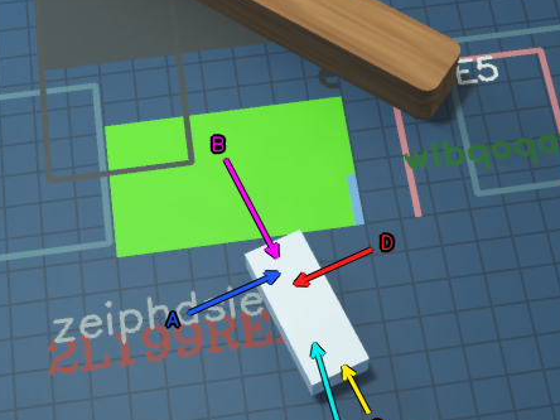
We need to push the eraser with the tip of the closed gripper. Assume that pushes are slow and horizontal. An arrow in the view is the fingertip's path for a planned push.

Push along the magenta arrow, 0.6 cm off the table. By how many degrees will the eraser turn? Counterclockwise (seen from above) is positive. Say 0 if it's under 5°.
0

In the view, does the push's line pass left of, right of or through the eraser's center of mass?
Through it

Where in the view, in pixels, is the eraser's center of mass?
(306, 311)

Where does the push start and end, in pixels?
From (226, 160) to (276, 256)
